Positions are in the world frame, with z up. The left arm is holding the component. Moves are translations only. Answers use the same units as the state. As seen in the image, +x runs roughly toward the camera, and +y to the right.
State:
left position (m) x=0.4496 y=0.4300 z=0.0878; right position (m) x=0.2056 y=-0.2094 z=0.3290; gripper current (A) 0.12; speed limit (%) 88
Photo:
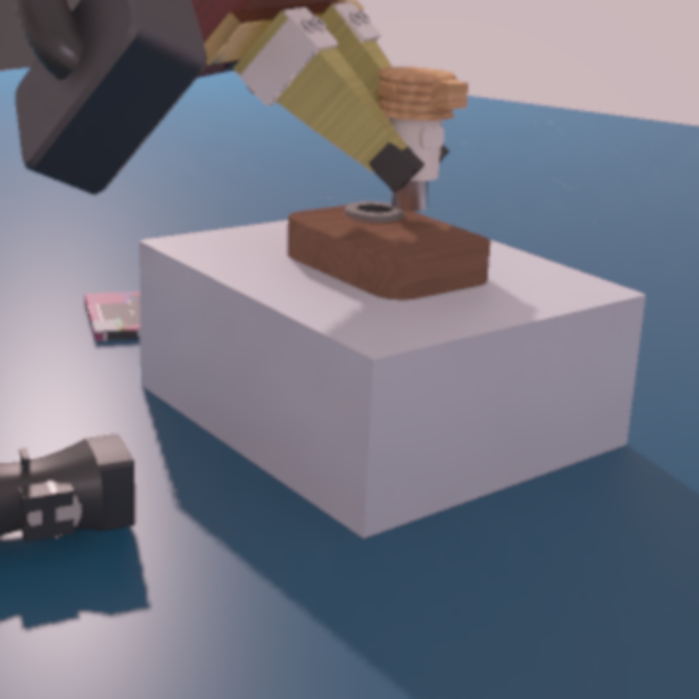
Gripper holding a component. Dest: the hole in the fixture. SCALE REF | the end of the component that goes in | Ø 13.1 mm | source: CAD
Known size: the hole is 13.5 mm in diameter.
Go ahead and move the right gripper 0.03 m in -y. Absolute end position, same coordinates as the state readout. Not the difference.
x=0.2056 y=-0.2394 z=0.3290
